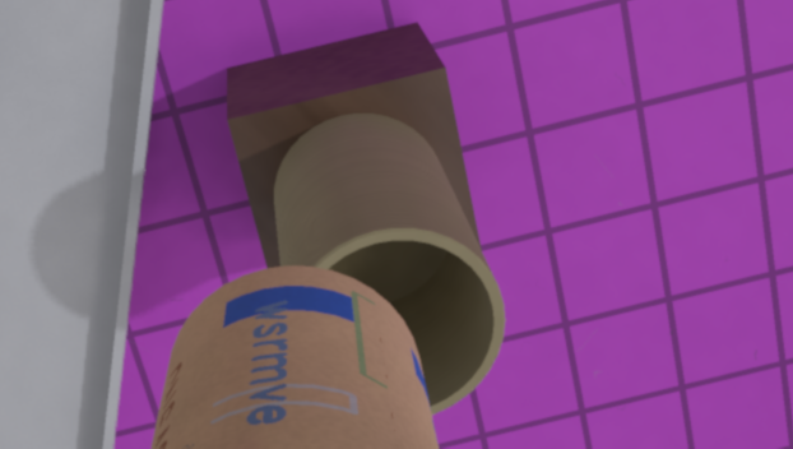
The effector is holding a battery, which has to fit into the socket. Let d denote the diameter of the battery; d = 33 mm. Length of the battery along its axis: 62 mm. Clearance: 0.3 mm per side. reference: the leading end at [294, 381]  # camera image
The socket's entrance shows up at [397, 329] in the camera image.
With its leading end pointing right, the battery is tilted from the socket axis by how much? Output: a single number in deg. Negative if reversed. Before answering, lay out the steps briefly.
Leading end at [294, 381]
10 mm back along its center line: [294, 421]
If it were straight, that would be at [299, 424]
The difference has a component of 3.7 px left
At about 8.19 px/mm, that's 3.7 / 8.19 = 0.5 mm
Its tail end leans asin(0.5 / 10) = 3° that way, so its leading end points right
So: 3
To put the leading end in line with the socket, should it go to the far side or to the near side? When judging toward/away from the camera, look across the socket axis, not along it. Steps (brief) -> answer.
Leading end at [294, 381], socket at [397, 329]
Gap along the axis ≈ 45.0 mm
Pushed straight in, it lands at [279, 237]
Its miss has a component of 112.5 px to the near side
Scale that way ≈ 5.32 px/mm
Offset = 112.5 / 5.32 = 21.1 mm
So: far side
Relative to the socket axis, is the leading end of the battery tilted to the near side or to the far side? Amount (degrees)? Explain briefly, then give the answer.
If it were straight, the battery would be seen about 31° from end-on
It's seen about 29° from end-on
Its tail end leans 31 - 29 = 2° to the near side, so its leading end points to the far side
So: 2 degrees to the far side
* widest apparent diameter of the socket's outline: 195 px
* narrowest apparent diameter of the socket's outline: 171 px
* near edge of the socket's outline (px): [381, 242]
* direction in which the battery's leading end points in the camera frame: [0.00, -0.30, 0.95]
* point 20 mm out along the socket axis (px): [414, 392]
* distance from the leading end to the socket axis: 26.7 mm
